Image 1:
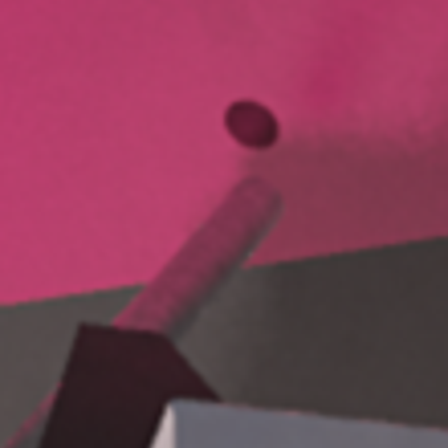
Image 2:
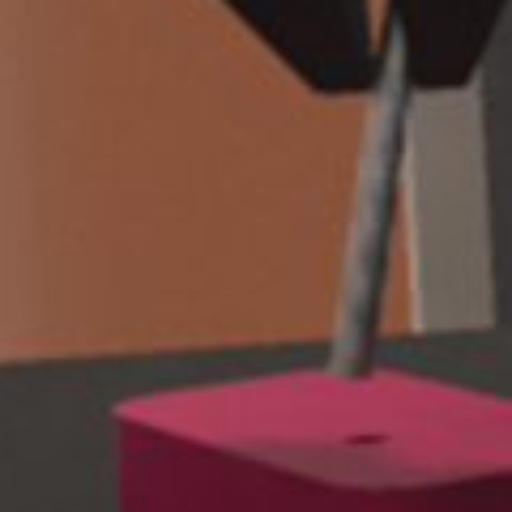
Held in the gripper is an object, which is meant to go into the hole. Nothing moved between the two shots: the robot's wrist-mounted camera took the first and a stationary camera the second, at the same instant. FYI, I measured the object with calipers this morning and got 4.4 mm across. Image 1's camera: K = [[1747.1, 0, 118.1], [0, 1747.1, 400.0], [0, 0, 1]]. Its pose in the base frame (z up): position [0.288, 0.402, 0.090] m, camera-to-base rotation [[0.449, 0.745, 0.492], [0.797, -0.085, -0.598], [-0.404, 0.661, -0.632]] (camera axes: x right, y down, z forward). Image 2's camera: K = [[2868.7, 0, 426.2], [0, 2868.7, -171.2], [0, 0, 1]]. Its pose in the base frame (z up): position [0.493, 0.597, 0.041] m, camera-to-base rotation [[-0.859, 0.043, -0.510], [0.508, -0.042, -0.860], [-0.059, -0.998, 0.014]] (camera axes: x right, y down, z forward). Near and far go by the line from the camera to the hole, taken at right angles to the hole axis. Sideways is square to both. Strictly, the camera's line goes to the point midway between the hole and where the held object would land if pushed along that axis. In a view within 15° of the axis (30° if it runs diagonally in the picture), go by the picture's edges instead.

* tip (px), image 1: (257, 202)
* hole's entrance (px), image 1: (251, 124)
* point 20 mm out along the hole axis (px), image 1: (154, 277)
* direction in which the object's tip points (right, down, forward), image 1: [0.41, -0.50, 0.76]
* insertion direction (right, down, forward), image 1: [0.40, -0.66, 0.63]
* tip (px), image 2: (350, 376)
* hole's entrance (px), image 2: (367, 439)
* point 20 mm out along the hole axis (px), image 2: (356, 251)
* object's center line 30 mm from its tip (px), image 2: (391, 93)
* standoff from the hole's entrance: 7.4 mm
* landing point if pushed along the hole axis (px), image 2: (354, 446)
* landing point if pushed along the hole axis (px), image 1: (289, 148)

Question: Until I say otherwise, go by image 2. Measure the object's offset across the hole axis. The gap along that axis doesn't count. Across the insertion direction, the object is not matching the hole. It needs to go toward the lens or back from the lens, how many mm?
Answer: Back from the lens, 3.4 mm.

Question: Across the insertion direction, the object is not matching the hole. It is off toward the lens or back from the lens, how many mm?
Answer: Toward the lens, 3.4 mm.

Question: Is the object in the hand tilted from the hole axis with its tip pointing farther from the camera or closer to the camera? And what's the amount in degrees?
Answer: closer, 1°

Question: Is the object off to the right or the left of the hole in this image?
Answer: The left

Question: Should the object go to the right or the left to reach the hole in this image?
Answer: The right

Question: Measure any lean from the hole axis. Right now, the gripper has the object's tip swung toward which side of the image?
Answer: Left

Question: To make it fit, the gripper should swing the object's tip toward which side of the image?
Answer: Right
